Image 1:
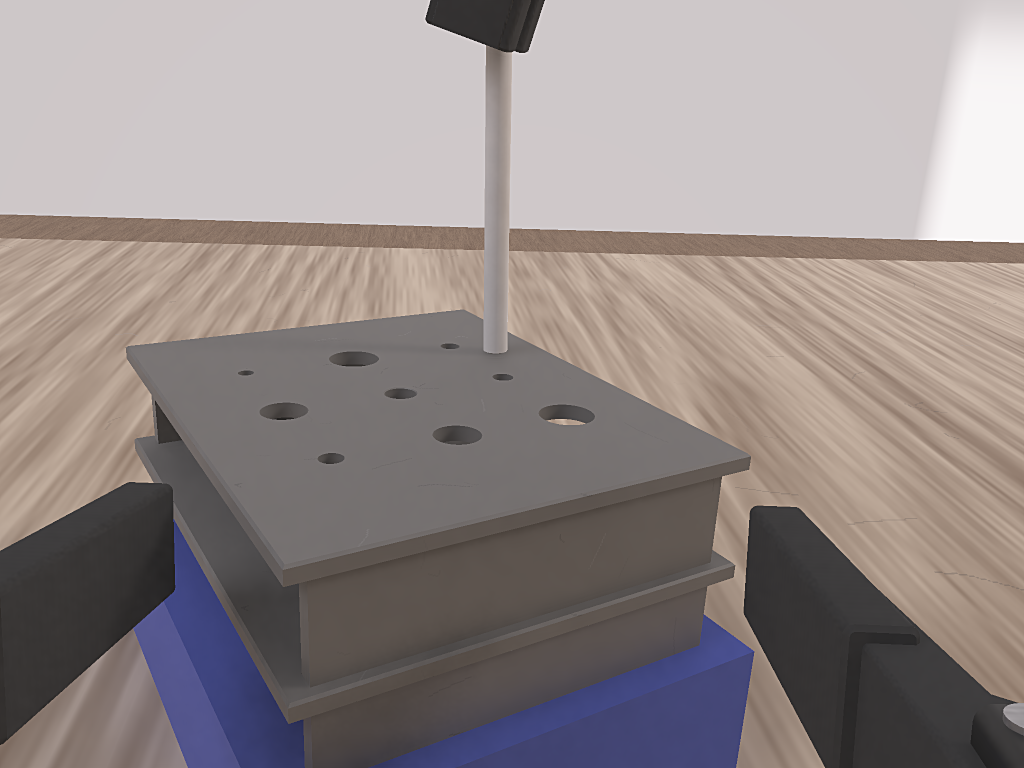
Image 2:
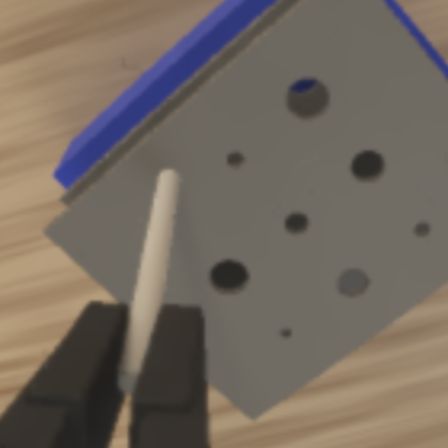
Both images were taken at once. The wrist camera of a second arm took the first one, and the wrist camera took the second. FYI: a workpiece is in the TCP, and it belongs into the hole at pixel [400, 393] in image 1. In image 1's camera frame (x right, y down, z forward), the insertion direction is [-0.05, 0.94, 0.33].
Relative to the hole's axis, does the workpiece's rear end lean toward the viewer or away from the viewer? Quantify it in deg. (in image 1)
0°

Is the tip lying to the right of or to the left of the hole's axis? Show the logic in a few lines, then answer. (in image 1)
Tip at (495, 350), hole at (400, 393)
Gap along the axis ≈ 0.2 mm
Pushed straight in, it lands at (495, 352)
Its miss has a component of 93.2 px to the right
Scale that way ≈ 5.45 px/mm
Offset = 93.2 / 5.45 = 17.1 mm
So: Right

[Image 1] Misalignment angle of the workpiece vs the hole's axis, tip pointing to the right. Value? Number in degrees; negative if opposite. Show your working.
Tip at (495, 350)
50 mm back along its center line: (498, 84)
If it were straight, that would be at (506, 84)
The difference has a component of 8.2 px to the left
At about 5.58 px/mm, that's 8.2 / 5.58 = 1.5 mm
Its rear end leans asin(1.5 / 50) = 2° that way, so its tip points to the right
So: 2

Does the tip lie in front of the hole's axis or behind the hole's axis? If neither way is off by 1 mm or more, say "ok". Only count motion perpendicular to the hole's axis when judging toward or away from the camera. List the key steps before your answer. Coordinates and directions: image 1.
Image 1: tip at (495, 350), hole at (400, 393)
Image 2: tip at (169, 179), hole at (296, 223)
Let g be the gap along the axis, d the offset away from image 1's camera, and s the offset to the right in image 1
s ≈ 17.1 mm
In image 1 it looks 8.4 mm out along the axis: 0.94 g + 0.34 d - 0.02 s = 8.4
In image 2 it looks -25.6 mm across the axis (right is positive): -1.0 d - 0.05 s = -25.6
Solving: g = 0.3 mm, d = 24.7 mm
So: Behind
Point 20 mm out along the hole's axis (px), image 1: (401, 278)
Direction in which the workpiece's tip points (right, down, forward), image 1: [-0.02, 0.94, 0.33]
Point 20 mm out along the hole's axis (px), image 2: (303, 266)
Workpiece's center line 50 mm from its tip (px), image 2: (147, 303)
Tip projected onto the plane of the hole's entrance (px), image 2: (169, 178)

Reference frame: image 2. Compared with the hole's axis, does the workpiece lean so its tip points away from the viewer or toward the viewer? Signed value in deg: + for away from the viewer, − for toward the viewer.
-2

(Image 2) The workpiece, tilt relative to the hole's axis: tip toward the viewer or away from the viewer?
Toward
